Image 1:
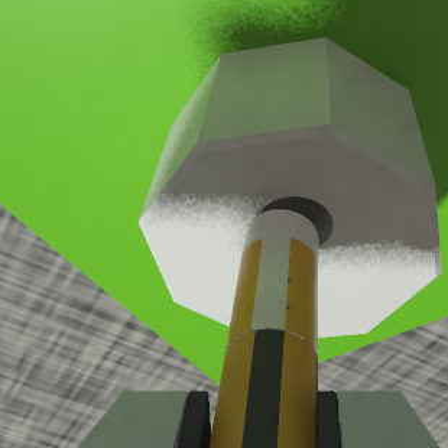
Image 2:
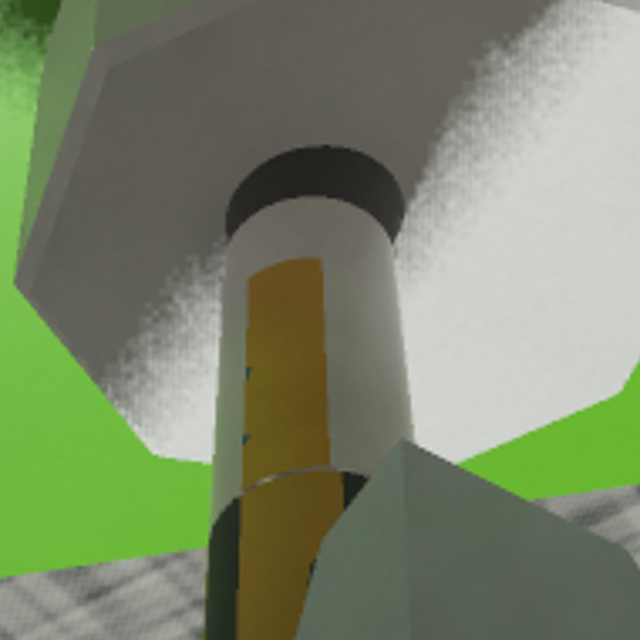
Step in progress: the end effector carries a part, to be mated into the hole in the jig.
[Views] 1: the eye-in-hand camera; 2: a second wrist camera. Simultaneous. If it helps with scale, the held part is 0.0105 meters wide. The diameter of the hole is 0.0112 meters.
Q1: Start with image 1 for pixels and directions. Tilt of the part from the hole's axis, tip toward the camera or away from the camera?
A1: away

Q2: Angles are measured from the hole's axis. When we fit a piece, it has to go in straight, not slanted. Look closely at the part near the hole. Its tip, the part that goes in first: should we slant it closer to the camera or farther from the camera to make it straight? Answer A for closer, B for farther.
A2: A

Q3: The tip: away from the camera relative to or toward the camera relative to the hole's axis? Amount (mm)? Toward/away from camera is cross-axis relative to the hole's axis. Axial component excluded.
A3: away, 0.5 mm

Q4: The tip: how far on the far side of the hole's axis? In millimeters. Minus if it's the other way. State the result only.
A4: 0.5

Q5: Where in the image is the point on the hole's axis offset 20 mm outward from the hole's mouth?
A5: (291, 349)

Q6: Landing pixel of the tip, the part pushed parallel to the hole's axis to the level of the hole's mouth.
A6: (282, 227)

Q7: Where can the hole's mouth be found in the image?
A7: (294, 225)

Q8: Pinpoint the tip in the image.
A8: (281, 236)

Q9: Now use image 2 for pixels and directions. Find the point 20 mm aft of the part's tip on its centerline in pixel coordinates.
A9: (317, 535)

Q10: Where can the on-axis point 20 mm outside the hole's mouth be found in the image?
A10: (356, 482)

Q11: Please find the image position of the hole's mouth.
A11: (315, 218)

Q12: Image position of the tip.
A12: (309, 261)

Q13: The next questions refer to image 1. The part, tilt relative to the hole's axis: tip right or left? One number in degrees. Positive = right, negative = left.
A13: 1

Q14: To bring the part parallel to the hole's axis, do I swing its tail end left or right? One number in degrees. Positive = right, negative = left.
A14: 1

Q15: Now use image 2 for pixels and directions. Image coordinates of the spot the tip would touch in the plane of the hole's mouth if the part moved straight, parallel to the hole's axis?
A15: (306, 241)
